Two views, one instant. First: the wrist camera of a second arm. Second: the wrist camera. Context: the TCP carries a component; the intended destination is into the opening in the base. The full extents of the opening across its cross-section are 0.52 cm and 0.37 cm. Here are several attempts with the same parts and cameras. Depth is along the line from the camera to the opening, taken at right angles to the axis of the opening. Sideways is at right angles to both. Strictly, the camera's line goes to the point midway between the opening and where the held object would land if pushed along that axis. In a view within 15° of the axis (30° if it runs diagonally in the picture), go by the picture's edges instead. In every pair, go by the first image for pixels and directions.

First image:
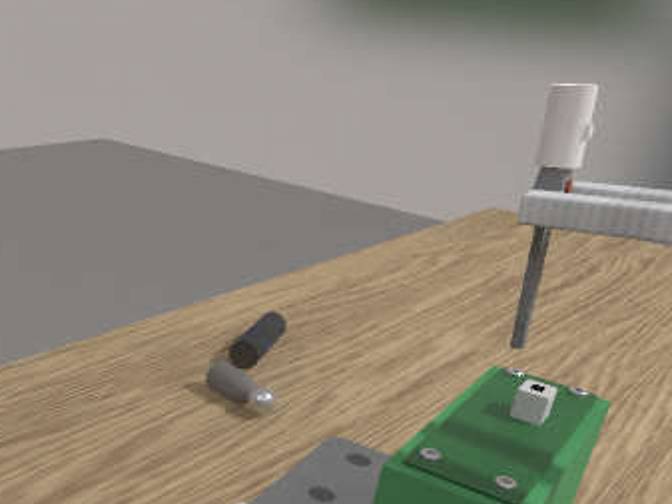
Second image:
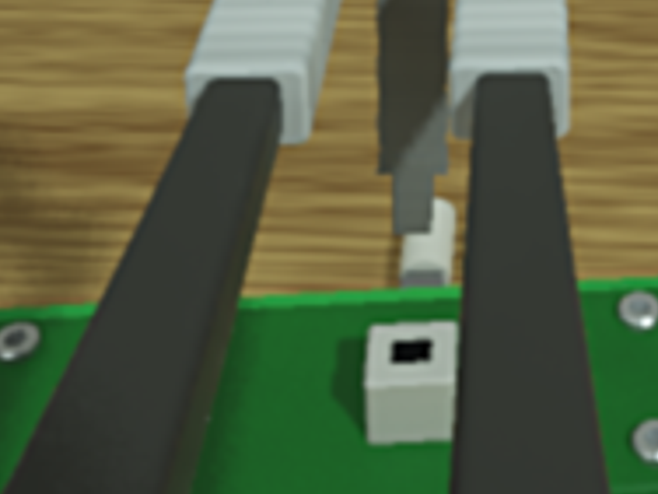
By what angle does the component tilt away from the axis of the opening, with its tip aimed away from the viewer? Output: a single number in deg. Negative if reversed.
-2

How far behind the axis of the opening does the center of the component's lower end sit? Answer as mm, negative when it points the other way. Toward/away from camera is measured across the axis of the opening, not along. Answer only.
+1.5
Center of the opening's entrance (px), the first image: (538, 388)
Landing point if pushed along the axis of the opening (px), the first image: (507, 378)

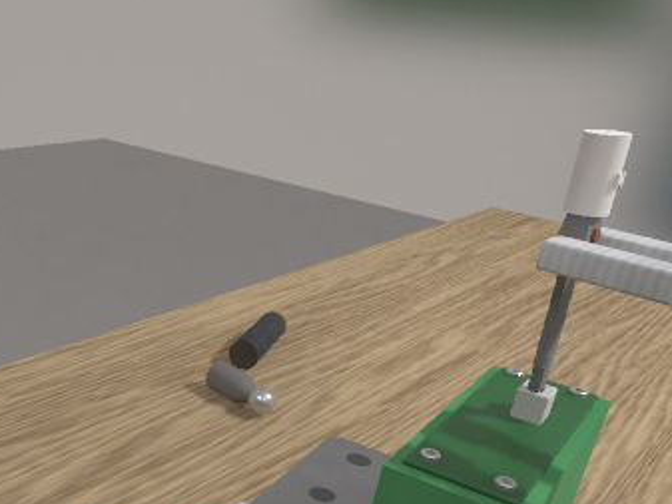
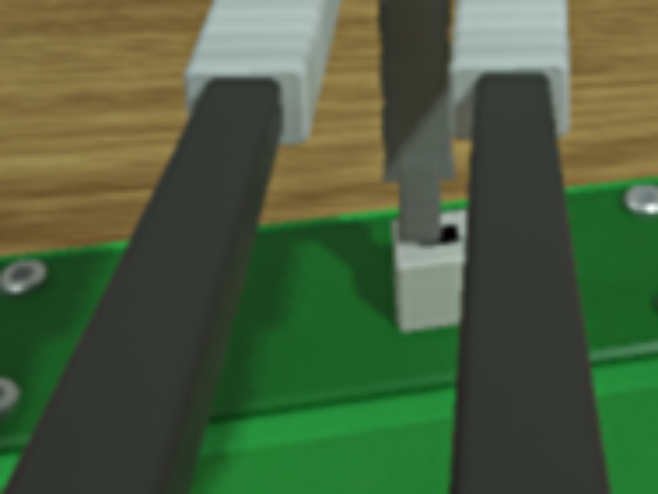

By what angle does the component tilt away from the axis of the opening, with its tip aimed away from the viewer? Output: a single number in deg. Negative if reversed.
0

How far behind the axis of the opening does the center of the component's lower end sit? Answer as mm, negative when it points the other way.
-2.1
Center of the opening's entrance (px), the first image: (538, 388)
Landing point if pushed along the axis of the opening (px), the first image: (535, 389)

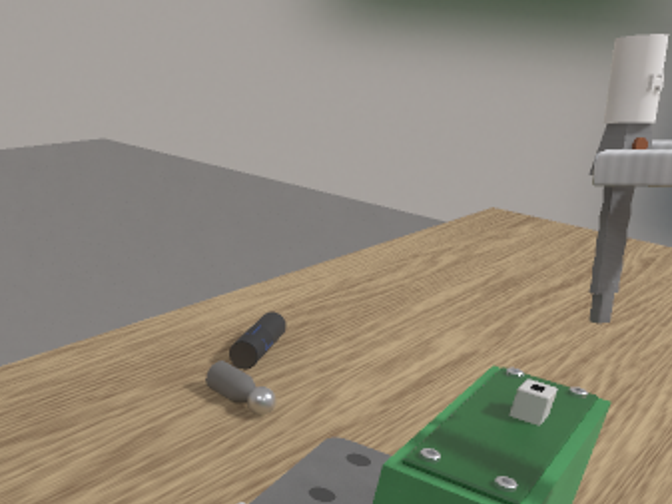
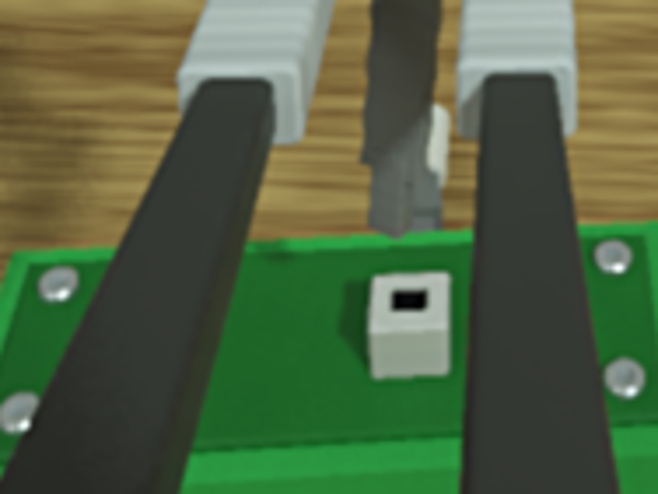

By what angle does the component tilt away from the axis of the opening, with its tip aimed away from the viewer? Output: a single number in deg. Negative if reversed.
-7

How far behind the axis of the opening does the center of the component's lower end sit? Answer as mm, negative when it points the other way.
-2.5
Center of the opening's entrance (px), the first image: (538, 388)
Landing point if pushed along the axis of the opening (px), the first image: (571, 400)

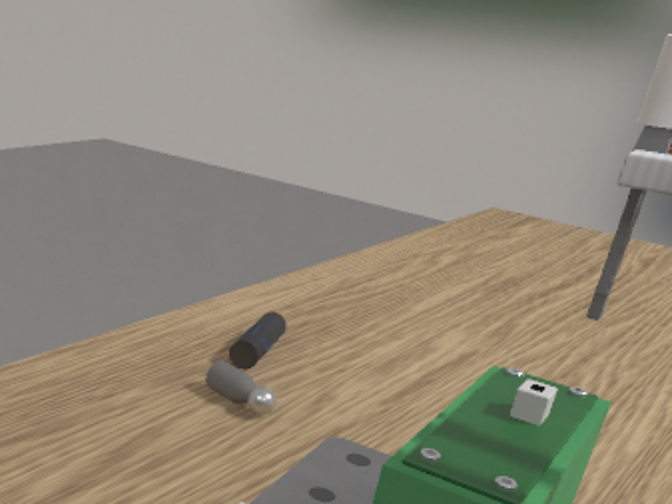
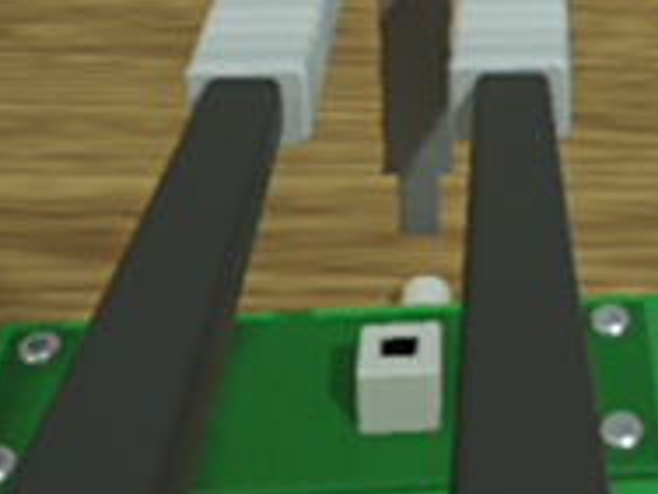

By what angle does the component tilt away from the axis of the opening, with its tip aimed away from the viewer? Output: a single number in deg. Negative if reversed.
0
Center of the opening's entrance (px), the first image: (538, 388)
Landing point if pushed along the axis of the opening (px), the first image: (567, 392)

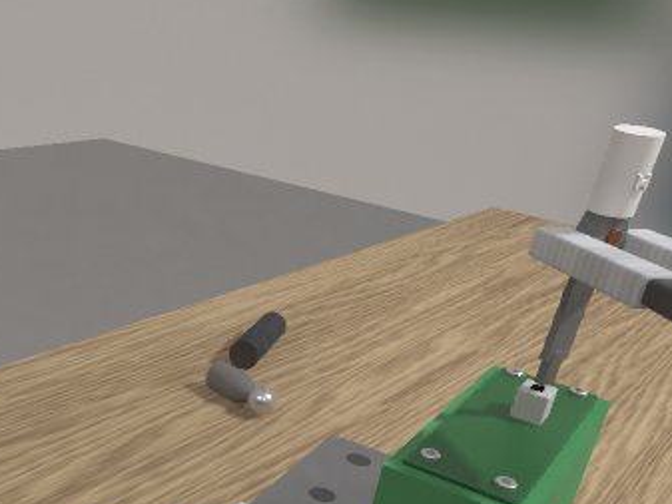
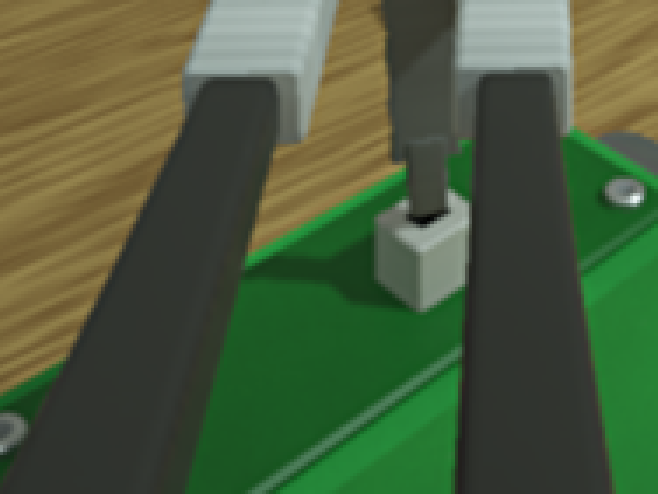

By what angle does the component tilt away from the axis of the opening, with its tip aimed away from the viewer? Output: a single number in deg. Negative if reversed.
+5

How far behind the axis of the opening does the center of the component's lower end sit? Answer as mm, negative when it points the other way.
-1.2
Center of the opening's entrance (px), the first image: (538, 388)
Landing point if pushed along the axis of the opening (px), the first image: (541, 390)

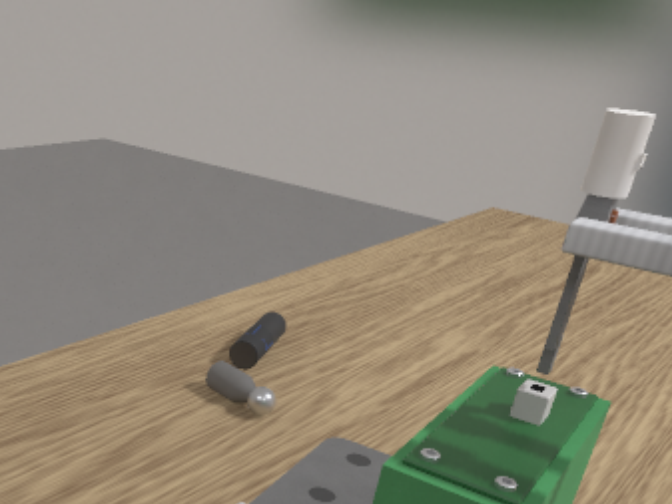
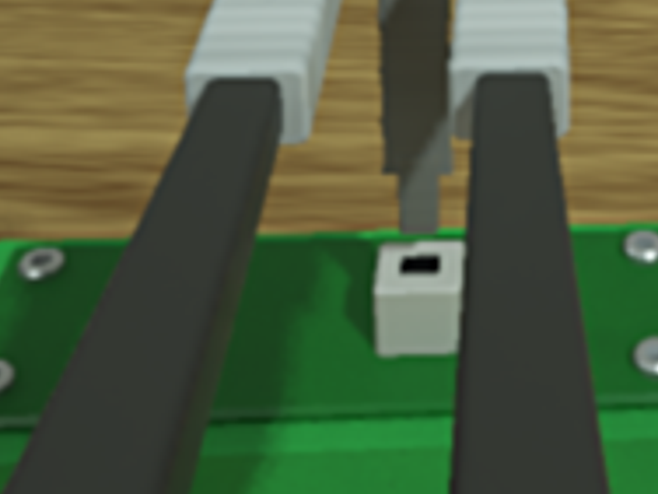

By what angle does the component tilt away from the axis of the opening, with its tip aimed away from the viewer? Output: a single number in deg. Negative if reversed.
0

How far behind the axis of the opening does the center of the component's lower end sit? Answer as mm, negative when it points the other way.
0.0
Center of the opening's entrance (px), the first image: (538, 388)
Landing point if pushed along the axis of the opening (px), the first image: (538, 388)
